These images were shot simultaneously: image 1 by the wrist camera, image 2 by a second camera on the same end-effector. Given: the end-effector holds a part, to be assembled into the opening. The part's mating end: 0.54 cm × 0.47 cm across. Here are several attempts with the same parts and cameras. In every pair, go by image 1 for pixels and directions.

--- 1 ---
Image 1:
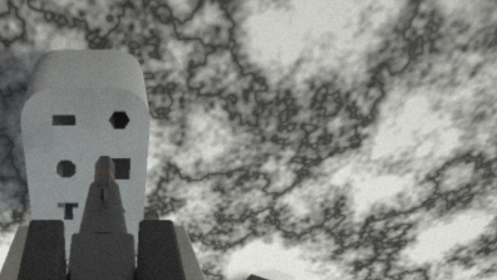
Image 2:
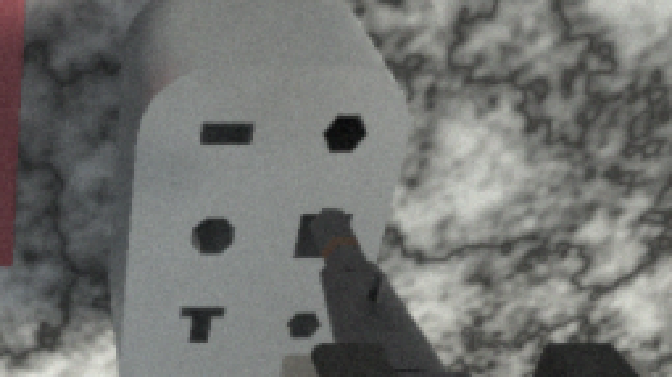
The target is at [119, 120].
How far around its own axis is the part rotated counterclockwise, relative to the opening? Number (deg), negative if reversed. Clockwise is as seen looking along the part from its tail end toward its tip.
0
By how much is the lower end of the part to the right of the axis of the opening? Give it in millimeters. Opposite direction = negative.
-5

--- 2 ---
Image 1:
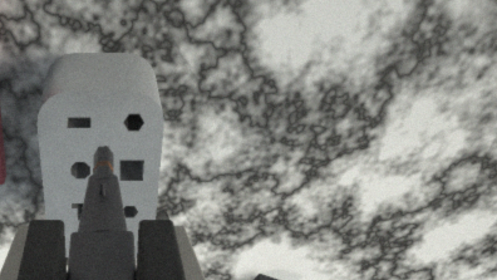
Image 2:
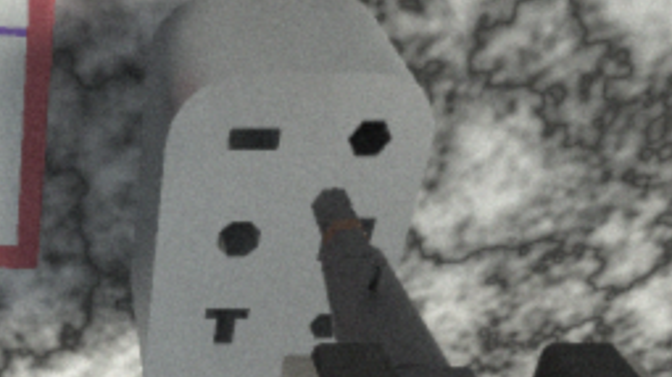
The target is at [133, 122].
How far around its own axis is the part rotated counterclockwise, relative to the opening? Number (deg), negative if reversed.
2
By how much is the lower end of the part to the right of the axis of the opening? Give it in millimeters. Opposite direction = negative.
-9

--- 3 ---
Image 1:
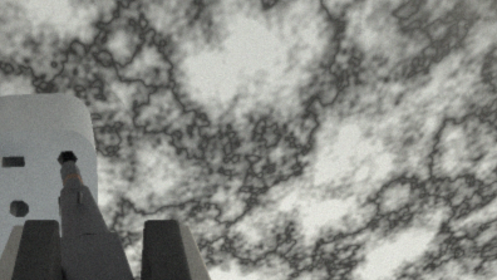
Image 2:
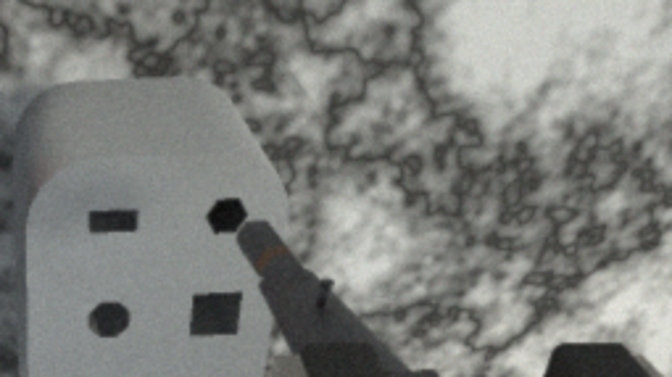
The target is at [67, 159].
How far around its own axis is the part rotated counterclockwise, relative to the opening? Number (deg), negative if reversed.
-1
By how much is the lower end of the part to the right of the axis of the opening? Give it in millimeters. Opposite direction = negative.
0

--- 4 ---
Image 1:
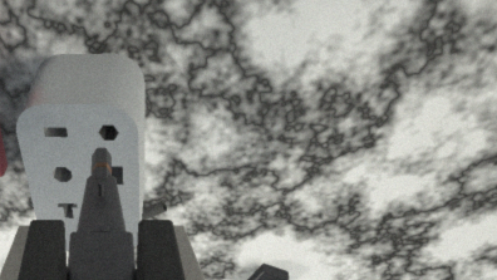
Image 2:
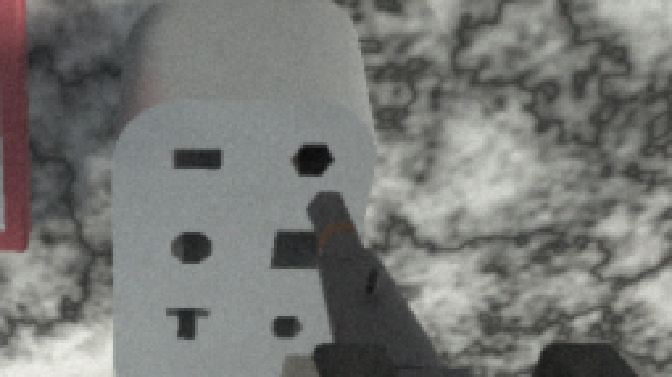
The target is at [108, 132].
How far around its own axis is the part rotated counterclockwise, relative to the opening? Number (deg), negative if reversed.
-4
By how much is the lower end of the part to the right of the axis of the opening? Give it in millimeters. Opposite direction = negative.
-1
